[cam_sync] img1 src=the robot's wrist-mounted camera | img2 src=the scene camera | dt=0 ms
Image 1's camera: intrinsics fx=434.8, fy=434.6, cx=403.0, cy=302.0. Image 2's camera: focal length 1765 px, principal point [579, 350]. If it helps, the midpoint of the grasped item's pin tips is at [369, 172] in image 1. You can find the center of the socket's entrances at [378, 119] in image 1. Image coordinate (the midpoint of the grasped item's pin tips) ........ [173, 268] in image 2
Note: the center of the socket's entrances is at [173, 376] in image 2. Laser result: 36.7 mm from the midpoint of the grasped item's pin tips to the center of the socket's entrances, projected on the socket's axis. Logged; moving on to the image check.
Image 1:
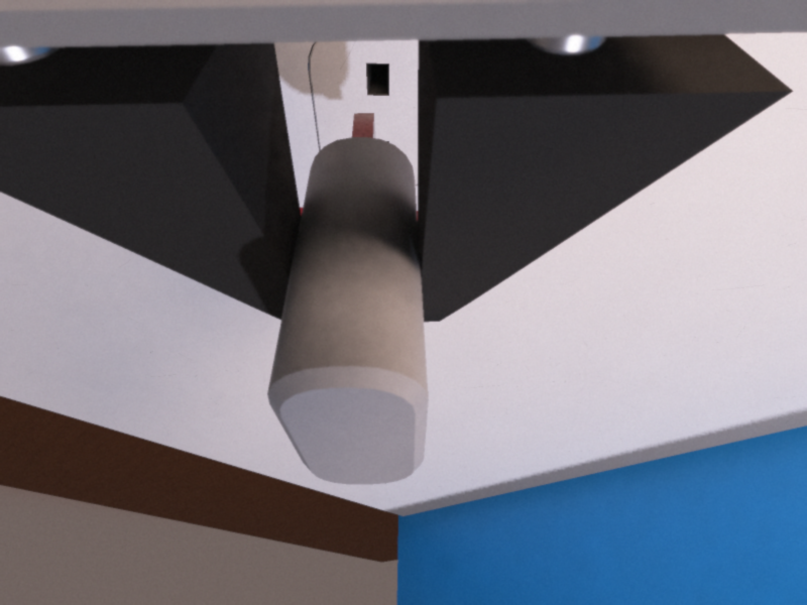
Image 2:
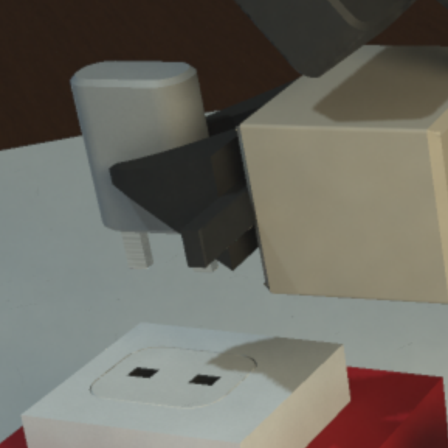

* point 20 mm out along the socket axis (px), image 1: [374, 157]
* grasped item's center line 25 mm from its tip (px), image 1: [365, 252]
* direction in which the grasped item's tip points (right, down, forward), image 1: [-0.02, -0.78, 0.62]
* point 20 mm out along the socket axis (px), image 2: [163, 317]
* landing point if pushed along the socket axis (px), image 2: [192, 378]
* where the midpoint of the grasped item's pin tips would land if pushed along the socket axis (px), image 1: [377, 96]

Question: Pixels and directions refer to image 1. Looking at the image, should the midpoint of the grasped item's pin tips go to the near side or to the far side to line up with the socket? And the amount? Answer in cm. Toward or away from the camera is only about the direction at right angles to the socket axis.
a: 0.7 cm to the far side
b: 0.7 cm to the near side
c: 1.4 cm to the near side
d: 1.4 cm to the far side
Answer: a

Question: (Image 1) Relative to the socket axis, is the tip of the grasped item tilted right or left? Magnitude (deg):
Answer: 2 degrees left

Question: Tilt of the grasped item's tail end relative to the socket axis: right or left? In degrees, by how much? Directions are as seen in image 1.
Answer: 2 degrees right

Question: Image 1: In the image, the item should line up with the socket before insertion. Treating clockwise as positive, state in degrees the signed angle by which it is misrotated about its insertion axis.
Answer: -2°

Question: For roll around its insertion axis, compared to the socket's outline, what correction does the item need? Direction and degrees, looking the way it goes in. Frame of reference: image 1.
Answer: Clockwise 2°

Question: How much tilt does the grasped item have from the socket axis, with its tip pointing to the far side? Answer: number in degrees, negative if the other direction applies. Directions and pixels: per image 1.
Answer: -1
